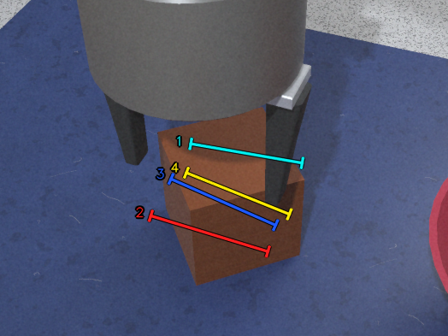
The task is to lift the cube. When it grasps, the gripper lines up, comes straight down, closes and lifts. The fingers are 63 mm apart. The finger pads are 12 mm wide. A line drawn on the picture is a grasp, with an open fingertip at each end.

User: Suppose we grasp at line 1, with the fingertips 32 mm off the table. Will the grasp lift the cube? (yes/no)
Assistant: no
